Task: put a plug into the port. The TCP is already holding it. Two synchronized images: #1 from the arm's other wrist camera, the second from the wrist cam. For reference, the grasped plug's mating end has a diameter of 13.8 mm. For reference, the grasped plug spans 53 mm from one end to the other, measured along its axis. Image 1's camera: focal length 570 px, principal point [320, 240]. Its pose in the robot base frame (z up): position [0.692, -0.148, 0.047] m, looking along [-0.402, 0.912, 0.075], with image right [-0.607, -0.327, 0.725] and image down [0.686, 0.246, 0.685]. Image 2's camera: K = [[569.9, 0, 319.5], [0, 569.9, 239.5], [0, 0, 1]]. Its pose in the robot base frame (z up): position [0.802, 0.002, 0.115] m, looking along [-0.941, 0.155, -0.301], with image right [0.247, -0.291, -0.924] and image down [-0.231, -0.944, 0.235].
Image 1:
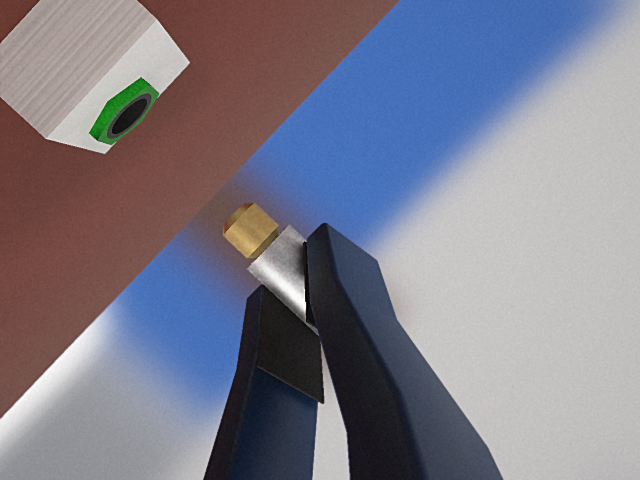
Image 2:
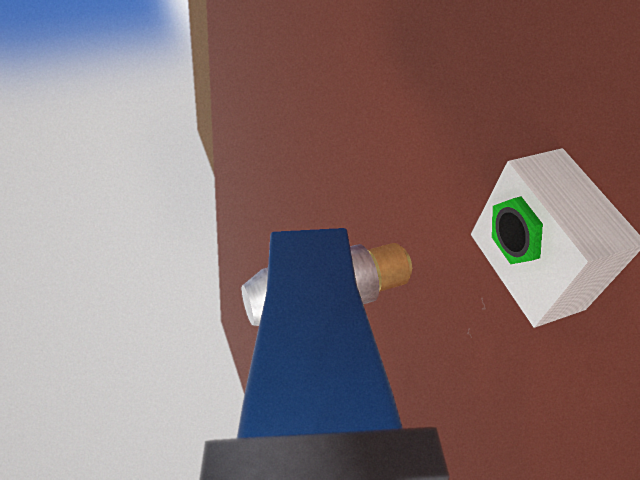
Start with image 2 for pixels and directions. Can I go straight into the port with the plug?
Yes. It's lined up and straight, so slide it straight in.
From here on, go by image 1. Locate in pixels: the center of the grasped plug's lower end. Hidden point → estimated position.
[234, 214]
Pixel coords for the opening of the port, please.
[129, 116]
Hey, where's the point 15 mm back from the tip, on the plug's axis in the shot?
[270, 248]
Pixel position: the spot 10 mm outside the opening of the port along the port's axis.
[154, 139]
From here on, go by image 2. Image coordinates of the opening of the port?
[511, 232]
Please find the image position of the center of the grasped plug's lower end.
[404, 262]
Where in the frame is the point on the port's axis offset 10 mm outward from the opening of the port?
[487, 239]
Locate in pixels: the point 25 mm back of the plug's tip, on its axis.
[333, 281]
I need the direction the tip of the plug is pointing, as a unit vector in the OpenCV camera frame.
[0.93, -0.23, 0.30]
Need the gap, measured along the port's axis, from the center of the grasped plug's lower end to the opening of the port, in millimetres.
42.2
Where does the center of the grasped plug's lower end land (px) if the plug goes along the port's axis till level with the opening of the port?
[511, 231]
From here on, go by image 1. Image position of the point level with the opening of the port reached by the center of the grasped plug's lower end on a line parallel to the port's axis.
[129, 116]
